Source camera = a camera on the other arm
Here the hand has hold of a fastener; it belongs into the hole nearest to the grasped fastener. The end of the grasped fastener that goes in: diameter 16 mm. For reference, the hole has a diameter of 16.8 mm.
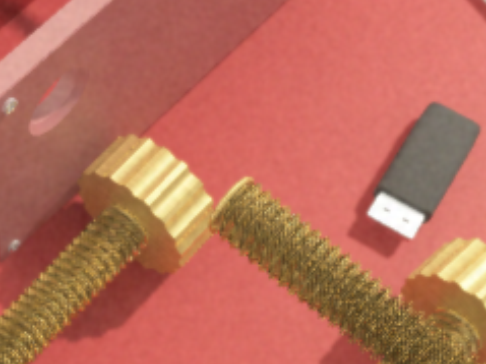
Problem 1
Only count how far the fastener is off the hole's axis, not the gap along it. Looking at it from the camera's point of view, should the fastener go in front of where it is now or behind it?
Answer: front
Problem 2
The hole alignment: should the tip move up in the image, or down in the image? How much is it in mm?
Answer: down, 7.1 mm
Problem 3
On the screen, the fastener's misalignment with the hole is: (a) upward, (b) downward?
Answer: (a) upward
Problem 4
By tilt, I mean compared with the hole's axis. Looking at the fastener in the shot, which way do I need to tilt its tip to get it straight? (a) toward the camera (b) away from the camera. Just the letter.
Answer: a
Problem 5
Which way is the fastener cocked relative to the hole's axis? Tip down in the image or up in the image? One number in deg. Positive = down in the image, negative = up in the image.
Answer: 1
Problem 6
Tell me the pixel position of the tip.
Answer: [228, 202]
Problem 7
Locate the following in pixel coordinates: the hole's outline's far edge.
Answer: [69, 107]
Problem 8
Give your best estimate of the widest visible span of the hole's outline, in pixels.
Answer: 71 px
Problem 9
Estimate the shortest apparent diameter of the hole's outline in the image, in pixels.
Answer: 24 px
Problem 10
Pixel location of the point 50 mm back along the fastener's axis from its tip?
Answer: [403, 341]
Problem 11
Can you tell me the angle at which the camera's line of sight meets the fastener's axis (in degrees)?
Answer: 77°
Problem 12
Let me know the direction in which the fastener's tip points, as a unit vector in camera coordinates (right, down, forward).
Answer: [-0.71, -0.64, 0.29]
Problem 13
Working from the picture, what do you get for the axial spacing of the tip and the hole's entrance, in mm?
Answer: 46.6 mm
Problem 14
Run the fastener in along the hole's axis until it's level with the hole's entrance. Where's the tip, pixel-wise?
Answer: [82, 80]
